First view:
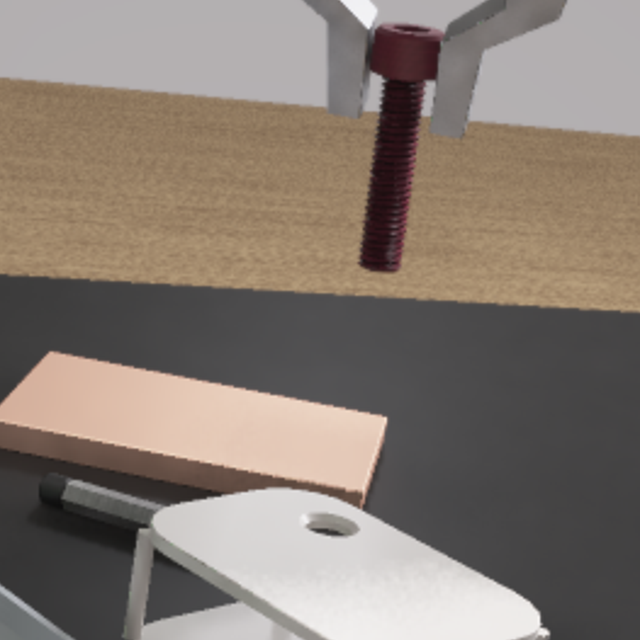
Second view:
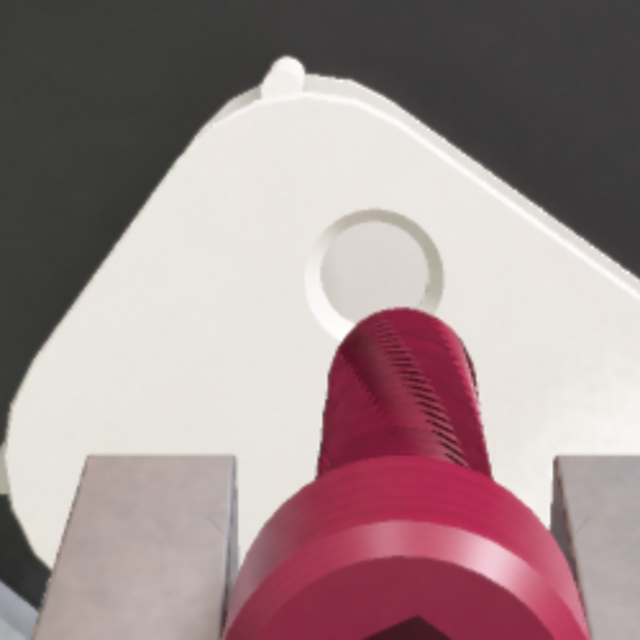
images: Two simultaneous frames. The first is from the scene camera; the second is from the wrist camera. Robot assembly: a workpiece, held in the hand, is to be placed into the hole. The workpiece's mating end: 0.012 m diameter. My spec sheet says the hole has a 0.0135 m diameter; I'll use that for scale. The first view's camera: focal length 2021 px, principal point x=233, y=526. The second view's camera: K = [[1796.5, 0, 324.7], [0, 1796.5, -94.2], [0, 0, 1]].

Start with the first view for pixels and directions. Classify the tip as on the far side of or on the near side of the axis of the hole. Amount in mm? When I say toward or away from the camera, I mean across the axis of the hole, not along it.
4.6 mm to the far side

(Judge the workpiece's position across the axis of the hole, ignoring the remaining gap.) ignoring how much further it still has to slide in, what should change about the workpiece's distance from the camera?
make it closer

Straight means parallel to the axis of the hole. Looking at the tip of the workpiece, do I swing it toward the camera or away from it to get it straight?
Toward

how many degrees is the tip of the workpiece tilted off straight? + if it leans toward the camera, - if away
-1.6°

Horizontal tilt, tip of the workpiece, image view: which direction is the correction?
Left

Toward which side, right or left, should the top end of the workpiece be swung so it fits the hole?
right
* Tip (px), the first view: x=379, y=266
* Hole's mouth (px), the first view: x=329, y=524
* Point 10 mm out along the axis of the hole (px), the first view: x=335, y=491
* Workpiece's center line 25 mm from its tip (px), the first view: x=391, y=175
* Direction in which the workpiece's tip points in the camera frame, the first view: [-0.10, 0.91, 0.40]
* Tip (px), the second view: x=402, y=377
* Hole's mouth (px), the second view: x=374, y=279
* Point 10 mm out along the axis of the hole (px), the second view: x=376, y=293
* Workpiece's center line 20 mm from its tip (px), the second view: x=402, y=451
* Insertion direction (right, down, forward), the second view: [0.00, 0.04, 1.00]
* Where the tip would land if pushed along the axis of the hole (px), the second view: x=376, y=240
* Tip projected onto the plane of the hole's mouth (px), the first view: x=333, y=519

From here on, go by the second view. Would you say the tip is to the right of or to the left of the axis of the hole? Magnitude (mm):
0.2 mm right
